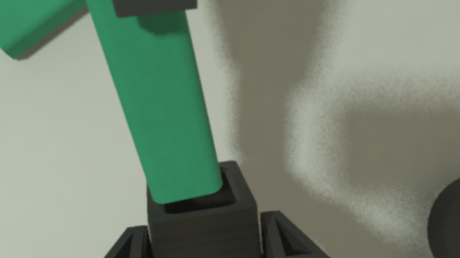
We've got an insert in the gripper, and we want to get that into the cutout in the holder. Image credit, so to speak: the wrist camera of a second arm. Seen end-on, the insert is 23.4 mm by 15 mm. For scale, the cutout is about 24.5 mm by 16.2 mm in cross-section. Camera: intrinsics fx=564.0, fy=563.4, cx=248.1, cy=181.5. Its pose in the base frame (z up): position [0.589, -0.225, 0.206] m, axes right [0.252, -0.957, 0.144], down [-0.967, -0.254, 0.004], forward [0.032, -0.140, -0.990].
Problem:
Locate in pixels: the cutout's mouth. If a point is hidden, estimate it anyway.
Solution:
x=196, y=188
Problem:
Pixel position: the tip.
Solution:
x=183, y=163
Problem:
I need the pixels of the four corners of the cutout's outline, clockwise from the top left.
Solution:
x=160, y=175, x=223, y=166, x=238, y=202, x=164, y=214
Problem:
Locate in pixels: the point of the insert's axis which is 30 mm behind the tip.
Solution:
x=150, y=41
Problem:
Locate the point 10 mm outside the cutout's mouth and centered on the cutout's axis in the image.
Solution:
x=191, y=148
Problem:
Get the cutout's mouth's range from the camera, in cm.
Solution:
13.4 cm
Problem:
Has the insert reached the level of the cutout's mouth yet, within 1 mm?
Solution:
no
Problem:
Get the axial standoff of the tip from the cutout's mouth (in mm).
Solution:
8.7 mm
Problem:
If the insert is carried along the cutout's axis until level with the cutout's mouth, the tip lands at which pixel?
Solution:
x=189, y=199
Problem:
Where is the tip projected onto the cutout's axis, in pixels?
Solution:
x=191, y=153
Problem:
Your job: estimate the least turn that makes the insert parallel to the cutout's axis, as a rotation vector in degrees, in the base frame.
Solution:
[-6, 18, -6]
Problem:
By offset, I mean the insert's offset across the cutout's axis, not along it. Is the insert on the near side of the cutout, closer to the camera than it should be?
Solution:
Yes
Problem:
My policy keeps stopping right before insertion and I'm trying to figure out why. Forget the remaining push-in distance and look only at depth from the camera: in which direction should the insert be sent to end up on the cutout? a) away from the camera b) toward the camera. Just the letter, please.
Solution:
a
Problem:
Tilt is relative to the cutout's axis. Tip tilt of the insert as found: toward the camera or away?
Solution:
As found, the tip is tilted 19° away from the camera.
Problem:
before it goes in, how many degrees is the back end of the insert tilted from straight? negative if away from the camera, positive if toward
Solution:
+19°
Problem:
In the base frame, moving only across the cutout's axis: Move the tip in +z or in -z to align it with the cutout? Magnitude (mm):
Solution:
-z, 5.7 mm
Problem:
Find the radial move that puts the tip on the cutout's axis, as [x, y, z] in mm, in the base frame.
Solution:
[2.9, -1.3, -5.7]
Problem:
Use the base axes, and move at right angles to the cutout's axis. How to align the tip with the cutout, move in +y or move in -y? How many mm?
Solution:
-y, 1.3 mm
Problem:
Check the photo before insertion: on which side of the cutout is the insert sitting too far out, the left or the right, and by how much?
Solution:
The left, 2.1 mm
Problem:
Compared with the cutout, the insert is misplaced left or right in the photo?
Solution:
Left
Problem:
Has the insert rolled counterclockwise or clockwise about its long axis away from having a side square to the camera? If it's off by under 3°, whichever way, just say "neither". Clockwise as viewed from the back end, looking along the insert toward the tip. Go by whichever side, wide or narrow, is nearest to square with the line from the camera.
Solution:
clockwise
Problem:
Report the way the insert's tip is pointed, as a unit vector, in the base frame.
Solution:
[-0.66, -0.40, -0.63]
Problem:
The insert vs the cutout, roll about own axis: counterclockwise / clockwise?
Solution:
clockwise
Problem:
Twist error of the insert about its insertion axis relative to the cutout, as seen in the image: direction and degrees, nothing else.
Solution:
clockwise 3°
